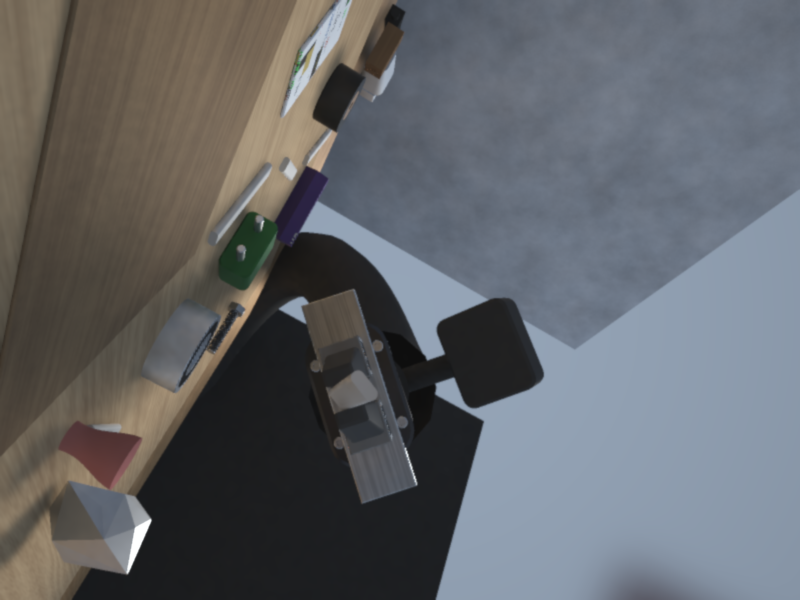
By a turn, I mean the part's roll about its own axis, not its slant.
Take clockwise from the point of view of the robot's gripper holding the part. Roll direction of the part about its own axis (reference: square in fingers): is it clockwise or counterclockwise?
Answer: Clockwise
